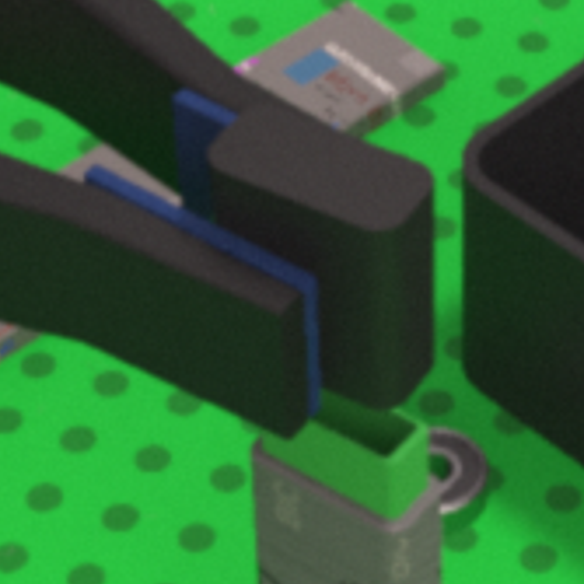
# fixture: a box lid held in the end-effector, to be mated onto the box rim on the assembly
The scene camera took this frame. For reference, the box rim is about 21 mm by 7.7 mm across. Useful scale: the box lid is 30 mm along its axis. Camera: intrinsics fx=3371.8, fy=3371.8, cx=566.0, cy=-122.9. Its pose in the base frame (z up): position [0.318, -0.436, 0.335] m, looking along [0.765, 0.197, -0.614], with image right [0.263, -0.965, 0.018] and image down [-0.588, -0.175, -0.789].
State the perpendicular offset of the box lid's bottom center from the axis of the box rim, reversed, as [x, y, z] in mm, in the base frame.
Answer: [-0.6, -1.9, 0.0]
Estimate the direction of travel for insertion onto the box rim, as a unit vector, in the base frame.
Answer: [0.00, 0.00, -1.00]
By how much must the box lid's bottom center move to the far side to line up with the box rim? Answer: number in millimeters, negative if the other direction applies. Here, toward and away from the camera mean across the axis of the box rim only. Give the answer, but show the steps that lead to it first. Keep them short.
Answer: Bottom at [327, 347], box rim at [343, 409]
Gap along the axis ≈ 9.7 mm
Pushed straight on, it lands at [329, 403]
Its miss has a component of 7.2 px to the far side
Scale that way ≈ 6.05 px/mm
Offset = 7.2 / 6.05 = 1.2 mm
=> -1.2
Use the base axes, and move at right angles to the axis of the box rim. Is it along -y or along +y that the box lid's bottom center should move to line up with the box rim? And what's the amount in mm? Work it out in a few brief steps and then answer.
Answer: Move right ≈ 1.6 mm, along [0.34, -0.94, 0.00]
Move to the far side ≈ -1.2 mm, along [0.94, 0.34, 0.00]
y: 1.6 × -0.94 + -1.2 × 0.34 = -1.9 mm
=> 1.9 mm -y
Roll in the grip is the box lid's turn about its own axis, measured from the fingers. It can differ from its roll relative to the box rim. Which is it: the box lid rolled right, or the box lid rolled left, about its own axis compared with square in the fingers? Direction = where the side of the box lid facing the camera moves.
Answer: right
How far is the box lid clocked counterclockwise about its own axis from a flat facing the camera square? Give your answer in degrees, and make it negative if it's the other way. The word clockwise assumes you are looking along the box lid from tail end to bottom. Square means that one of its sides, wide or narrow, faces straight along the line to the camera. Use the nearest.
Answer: -33
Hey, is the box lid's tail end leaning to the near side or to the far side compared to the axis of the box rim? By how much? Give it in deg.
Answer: 0 degrees
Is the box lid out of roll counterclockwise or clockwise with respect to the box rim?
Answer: counterclockwise
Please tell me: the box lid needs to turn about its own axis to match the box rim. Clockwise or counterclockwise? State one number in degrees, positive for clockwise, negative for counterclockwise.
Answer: 6
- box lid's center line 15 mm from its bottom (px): [324, 257]
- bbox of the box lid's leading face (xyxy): [207, 277, 446, 420]
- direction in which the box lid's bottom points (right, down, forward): [-0.02, 0.79, 0.61]
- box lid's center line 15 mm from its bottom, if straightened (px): [324, 257]
